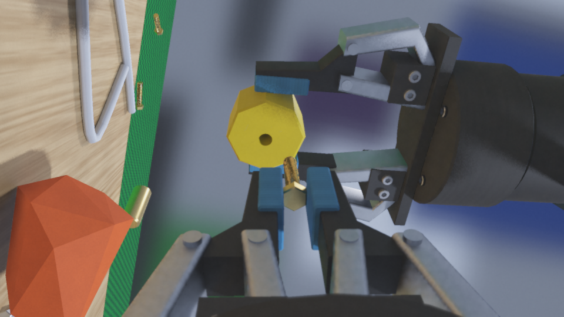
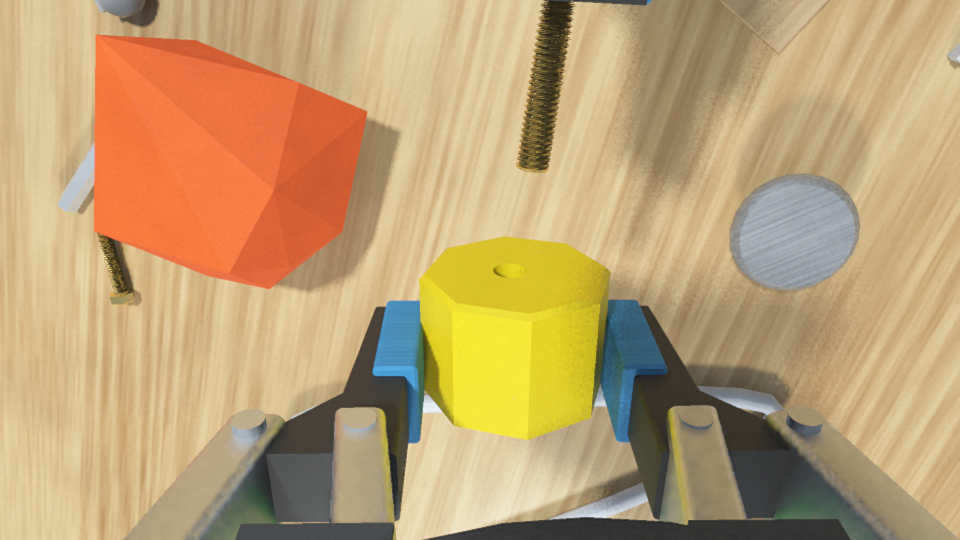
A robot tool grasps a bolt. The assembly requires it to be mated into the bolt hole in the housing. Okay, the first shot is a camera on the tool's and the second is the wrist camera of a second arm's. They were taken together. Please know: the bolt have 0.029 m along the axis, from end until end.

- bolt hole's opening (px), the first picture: (265, 139)
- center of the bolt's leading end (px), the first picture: (289, 161)
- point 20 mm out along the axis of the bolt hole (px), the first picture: (265, 164)
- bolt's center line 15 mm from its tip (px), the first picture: (291, 179)
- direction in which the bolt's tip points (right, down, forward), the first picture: [-0.04, -0.40, 0.92]
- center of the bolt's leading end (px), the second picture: (531, 168)
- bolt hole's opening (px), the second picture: (509, 270)
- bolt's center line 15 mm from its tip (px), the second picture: (548, 64)
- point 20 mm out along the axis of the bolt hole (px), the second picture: (512, 156)
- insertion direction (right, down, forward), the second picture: [0.00, 0.91, 0.42]
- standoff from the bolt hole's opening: 21 mm
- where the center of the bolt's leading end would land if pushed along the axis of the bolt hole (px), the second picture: (527, 294)
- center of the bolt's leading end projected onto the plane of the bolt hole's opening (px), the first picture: (287, 136)

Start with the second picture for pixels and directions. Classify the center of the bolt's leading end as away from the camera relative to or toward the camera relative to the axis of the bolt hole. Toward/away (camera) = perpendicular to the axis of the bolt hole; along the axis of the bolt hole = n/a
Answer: toward

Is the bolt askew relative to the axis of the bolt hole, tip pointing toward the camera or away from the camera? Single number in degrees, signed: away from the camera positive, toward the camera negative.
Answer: -1

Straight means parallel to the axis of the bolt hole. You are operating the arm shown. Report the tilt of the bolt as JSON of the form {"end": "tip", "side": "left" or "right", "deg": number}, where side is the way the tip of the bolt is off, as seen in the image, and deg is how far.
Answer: {"end": "tip", "side": "left", "deg": 7}

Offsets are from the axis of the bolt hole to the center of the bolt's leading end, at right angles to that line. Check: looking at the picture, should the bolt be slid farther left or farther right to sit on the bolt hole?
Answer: Farther left

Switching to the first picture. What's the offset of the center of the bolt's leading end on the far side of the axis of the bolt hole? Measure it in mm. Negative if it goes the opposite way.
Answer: -1

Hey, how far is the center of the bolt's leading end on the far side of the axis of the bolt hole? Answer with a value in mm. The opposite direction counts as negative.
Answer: -1

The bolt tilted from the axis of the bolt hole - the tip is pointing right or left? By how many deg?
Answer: left, 1°

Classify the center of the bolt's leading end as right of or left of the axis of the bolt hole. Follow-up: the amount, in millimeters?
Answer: right, 9 mm
